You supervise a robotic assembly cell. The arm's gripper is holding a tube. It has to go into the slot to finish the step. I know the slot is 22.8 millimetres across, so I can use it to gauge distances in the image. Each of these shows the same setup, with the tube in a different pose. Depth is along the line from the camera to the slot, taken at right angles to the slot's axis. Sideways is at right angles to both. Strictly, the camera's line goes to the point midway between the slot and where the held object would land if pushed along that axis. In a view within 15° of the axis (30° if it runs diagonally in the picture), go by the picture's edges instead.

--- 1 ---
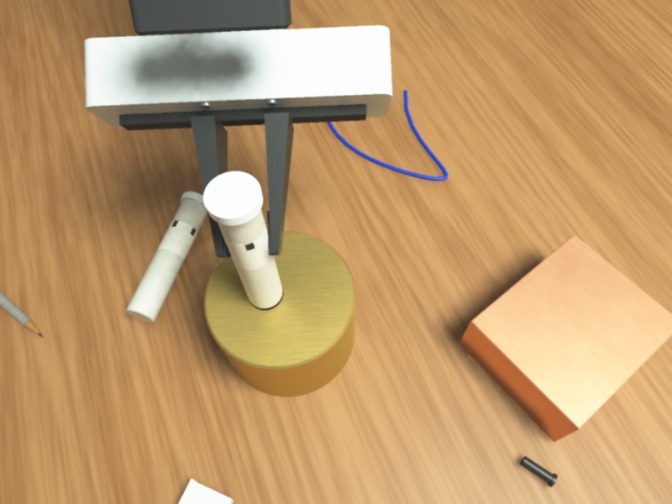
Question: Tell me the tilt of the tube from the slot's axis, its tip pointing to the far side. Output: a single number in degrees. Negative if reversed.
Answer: 0.0

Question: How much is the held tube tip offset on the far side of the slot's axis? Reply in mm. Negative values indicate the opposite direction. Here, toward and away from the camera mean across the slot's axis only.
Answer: 0.0

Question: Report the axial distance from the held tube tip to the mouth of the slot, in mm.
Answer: 1.8

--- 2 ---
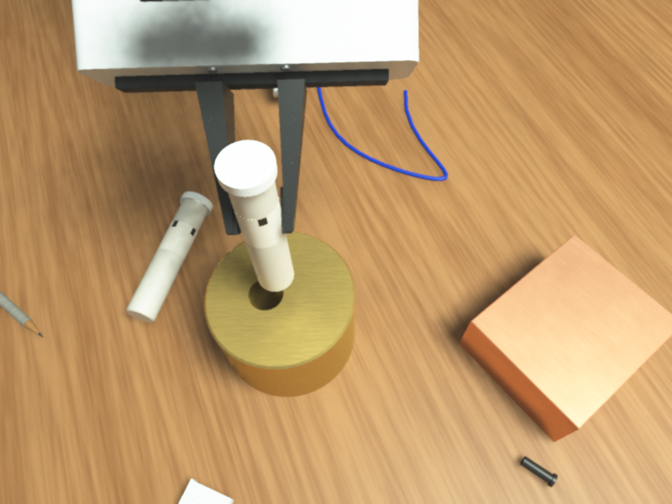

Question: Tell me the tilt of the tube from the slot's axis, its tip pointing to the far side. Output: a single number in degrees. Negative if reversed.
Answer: 0.0

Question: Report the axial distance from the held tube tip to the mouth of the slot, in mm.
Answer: 20.4

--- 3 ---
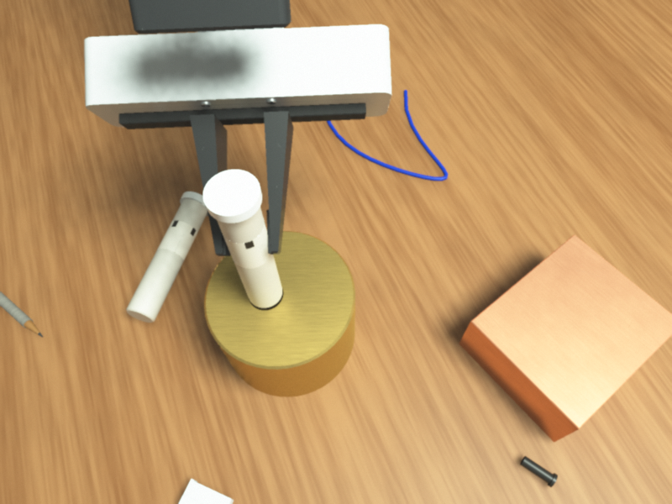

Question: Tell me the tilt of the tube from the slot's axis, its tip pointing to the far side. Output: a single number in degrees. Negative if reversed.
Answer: -0.6

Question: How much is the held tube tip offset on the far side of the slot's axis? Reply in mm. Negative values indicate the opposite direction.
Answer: 0.2

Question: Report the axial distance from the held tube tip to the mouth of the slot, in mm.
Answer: 1.8

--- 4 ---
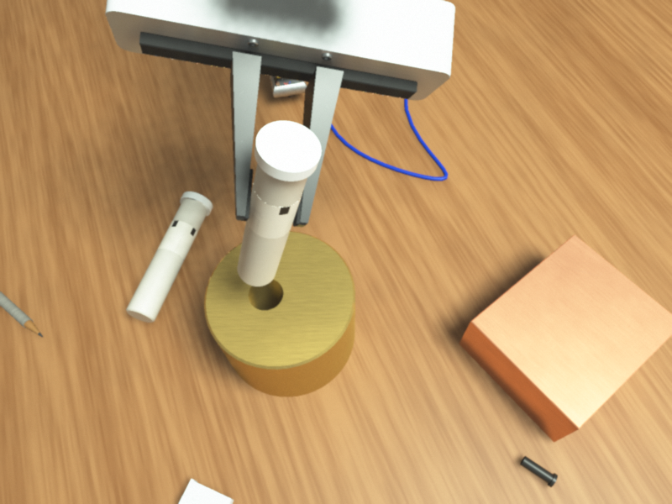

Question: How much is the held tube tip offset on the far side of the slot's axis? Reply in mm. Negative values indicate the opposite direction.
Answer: -3.4

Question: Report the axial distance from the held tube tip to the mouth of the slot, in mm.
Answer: 40.7

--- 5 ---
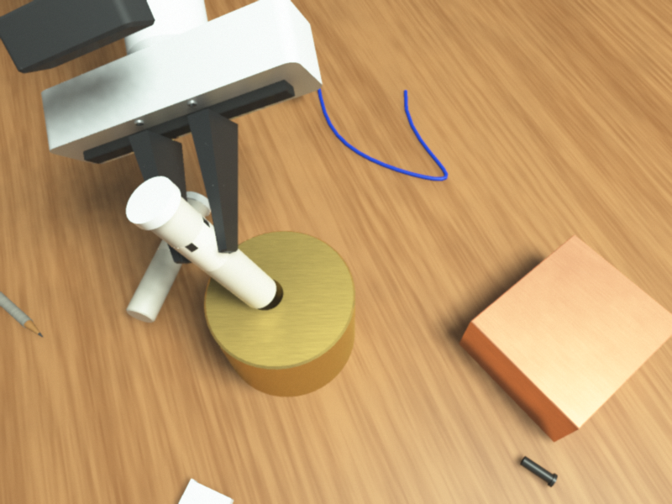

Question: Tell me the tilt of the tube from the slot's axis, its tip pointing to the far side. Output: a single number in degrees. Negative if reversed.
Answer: -8.9

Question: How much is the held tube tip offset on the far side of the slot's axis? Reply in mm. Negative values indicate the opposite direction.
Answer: 0.0

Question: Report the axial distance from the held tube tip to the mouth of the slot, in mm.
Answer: 3.7

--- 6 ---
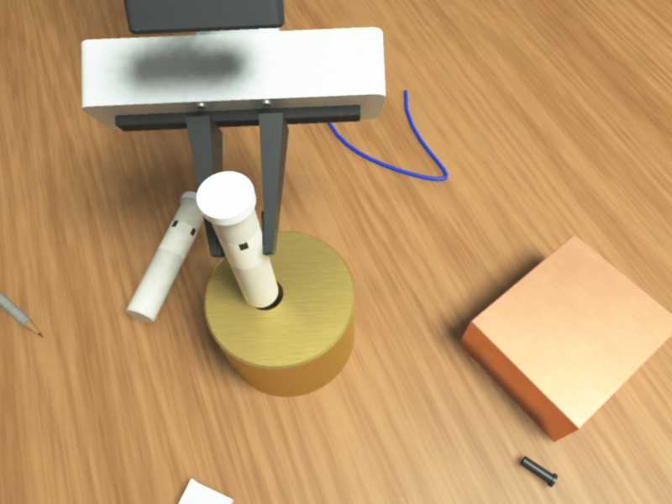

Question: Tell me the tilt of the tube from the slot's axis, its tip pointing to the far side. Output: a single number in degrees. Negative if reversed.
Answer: 0.0

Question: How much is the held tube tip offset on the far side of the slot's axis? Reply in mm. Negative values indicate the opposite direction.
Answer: 1.8

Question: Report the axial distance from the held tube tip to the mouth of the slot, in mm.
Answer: 1.1

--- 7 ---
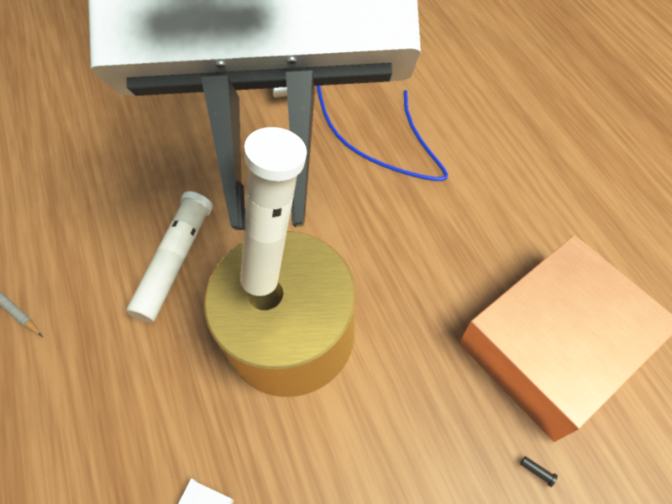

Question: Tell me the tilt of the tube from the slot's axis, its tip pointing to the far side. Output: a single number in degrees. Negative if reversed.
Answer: -1.5

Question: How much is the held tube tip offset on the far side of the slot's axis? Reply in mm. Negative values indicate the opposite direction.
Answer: -3.1

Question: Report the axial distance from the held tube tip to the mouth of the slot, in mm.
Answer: 26.7

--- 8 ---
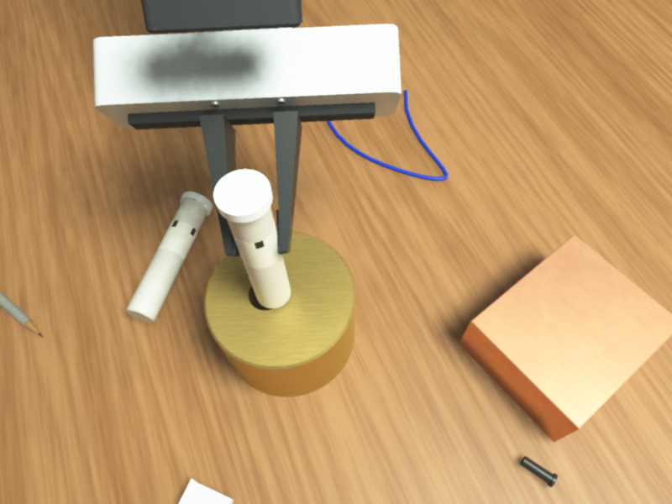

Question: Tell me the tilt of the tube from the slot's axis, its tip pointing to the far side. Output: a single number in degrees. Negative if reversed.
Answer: -0.9

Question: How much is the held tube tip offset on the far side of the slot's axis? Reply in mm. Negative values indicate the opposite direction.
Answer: -2.1

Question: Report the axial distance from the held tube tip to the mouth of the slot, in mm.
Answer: 1.9
